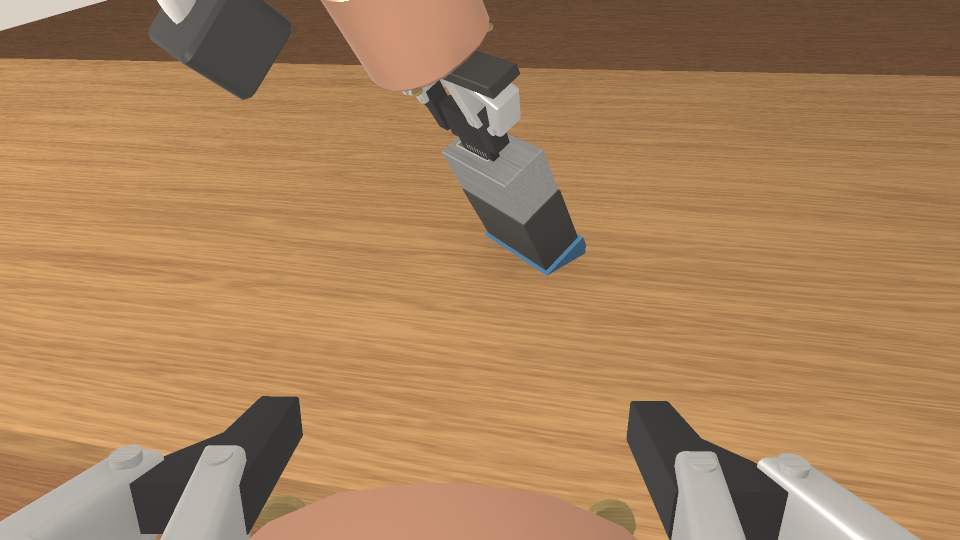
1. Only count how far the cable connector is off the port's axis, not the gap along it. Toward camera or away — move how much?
6.2 mm away from the camera.
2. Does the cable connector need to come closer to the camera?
No.
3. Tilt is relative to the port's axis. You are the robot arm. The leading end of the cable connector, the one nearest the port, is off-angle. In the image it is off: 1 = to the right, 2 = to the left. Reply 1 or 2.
2
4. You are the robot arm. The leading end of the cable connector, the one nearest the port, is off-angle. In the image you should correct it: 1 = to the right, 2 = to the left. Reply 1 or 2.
1
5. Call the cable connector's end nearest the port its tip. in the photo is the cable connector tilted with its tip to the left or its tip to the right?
left
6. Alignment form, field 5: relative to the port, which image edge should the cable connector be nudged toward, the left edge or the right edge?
Left edge
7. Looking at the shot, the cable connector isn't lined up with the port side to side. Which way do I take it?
Left
